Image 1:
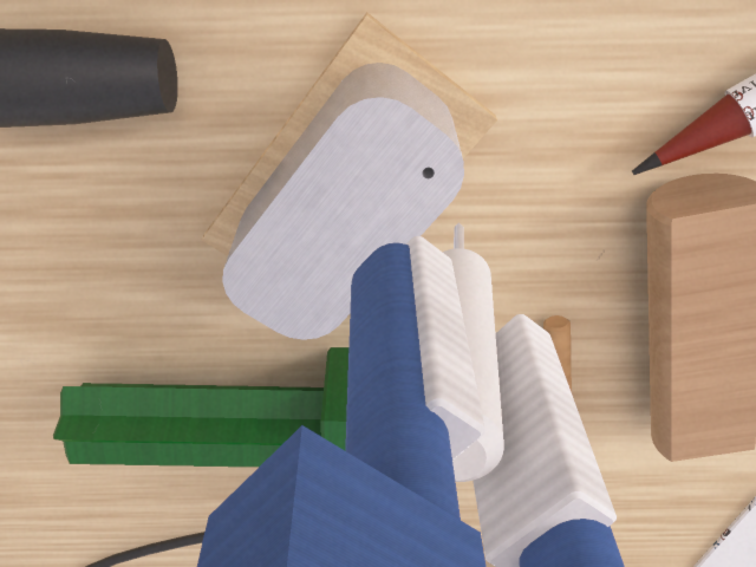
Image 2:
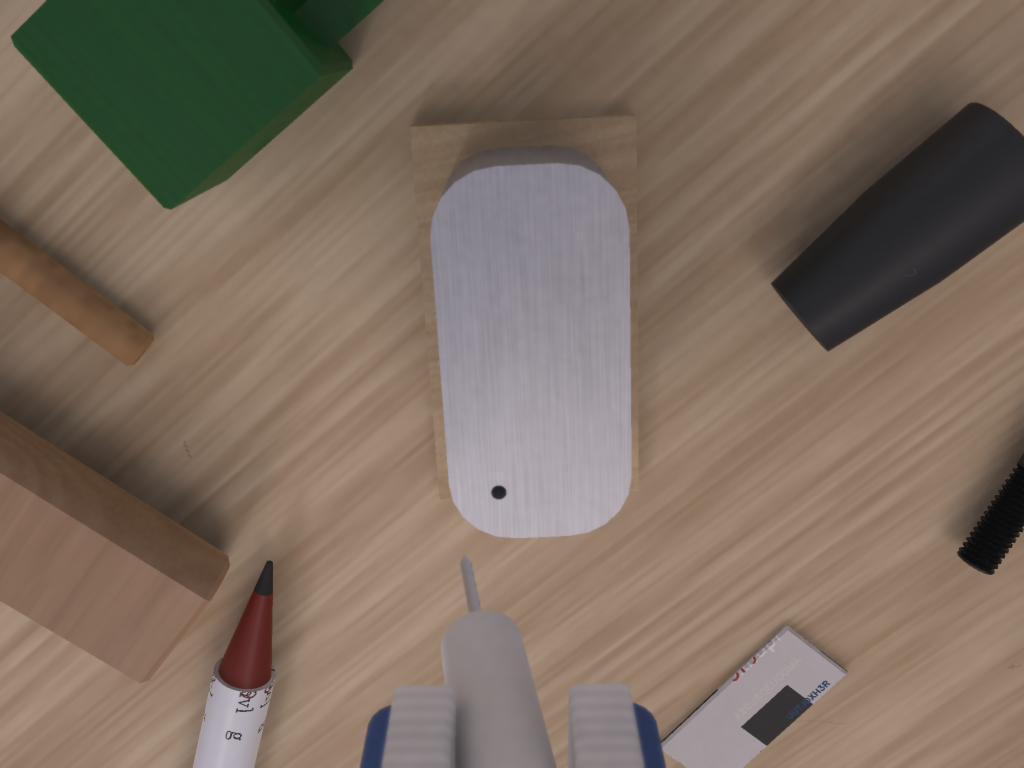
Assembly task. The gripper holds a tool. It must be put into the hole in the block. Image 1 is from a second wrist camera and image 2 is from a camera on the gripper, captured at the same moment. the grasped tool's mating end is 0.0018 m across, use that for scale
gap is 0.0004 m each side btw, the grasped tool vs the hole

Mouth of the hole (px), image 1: (428, 173)
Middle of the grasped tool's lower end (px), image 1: (459, 223)
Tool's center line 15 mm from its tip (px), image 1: (458, 255)
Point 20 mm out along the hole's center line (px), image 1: (434, 215)
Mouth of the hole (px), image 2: (498, 492)
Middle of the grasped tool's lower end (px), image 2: (464, 555)
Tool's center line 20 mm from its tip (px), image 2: (478, 629)
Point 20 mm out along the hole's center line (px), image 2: (497, 550)
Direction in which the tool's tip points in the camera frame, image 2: [-0.14, -0.33, 0.93]
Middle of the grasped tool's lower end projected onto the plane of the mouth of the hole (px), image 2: (468, 500)
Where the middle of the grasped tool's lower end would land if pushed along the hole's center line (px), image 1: (450, 182)
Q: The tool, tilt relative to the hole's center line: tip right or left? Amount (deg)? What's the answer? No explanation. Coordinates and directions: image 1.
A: 5° right
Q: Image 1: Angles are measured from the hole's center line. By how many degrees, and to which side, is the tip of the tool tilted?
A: 5° to the right
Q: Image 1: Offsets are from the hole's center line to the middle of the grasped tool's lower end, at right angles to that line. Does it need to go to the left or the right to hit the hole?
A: left
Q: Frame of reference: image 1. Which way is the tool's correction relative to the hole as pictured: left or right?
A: Left
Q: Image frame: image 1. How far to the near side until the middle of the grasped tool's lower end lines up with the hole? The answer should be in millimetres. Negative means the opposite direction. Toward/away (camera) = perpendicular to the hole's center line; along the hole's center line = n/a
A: 3.2
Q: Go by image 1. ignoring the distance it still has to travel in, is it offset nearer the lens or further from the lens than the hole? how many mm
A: further from the lens, 3.2 mm
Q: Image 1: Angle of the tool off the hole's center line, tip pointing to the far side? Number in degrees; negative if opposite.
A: 6
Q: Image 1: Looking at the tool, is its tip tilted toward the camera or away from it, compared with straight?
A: away
